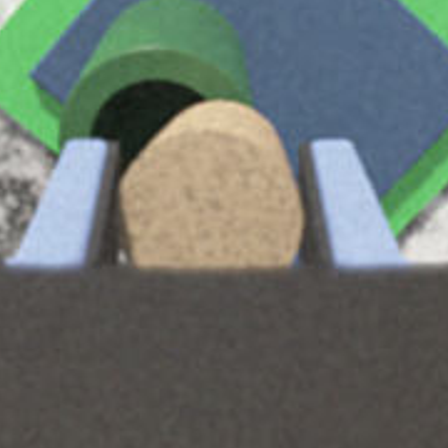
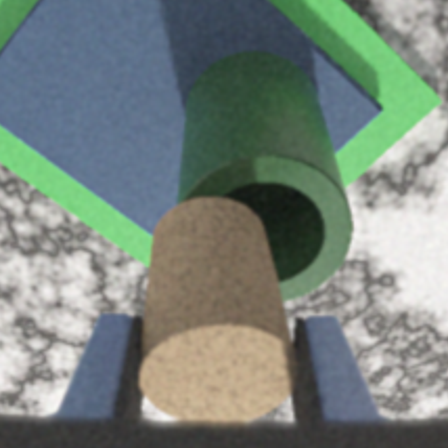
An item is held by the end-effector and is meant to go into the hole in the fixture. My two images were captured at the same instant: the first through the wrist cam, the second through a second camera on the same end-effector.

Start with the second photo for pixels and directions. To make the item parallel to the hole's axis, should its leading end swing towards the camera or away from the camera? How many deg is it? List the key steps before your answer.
If it were straight, the item would be seen about 34° from end-on
It's seen about 41° from end-on
Its tail end leans 41 - 34 = 7° away from the camera, so its leading end points towards the camera
So: Away, 7 degrees
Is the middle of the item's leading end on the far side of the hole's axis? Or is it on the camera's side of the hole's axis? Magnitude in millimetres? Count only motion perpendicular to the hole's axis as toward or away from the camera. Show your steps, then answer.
The second photo: leading end at (208, 242), hole at (264, 235)
The first photo: leading end at (220, 163), hole at (157, 146)
Let g be the gap along the axis, d the offset away from the second photo's camera, and s the offset to the right in the second photo
s ≈ -9.6 mm
In the second photo it looks 0.4 mm out along the axis: 0.56 g + 0.83 d + 0.06 s = 0.4
In the first photo it looks 1.0 mm out along the axis: 0.33 g - 0.92 d + 0.22 s = 1.0
Solving: g = 4.4 mm, d = -1.8 mm
So: Camera's side, 1.8 mm
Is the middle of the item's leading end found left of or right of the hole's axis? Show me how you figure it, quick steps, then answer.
Leading end at (208, 242), hole at (264, 235)
Gap along the axis ≈ 4.4 mm
Pushed straight in, it lands at (208, 228)
Its miss has a component of 55.2 px left
Scale that way ≈ 5.74 px/mm
Offset = 55.2 / 5.74 = 9.6 mm
So: Left
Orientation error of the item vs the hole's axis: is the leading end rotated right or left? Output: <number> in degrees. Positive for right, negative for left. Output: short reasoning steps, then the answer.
Leading end at (208, 242)
20 mm back along its center line: (215, 330)
If it were straight, that would be at (206, 319)
The difference has a component of 7.8 px right
At about 6.76 px/mm, that's 7.8 / 6.76 = 1.2 mm
Its tail end leans asin(1.2 / 20) = 3° that way, so its leading end points left
So: -3
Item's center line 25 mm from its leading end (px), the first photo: (210, 211)
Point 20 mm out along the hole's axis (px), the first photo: (149, 193)
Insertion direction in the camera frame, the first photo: [0.00, -0.22, 0.98]
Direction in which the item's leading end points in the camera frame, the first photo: [0.06, -0.11, 0.99]
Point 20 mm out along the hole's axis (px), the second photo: (270, 308)
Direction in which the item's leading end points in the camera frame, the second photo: [-0.06, -0.65, 0.76]
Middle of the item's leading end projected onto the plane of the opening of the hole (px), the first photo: (220, 154)
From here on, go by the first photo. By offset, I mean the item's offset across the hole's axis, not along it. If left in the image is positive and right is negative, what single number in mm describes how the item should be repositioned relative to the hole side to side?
+9.8 mm
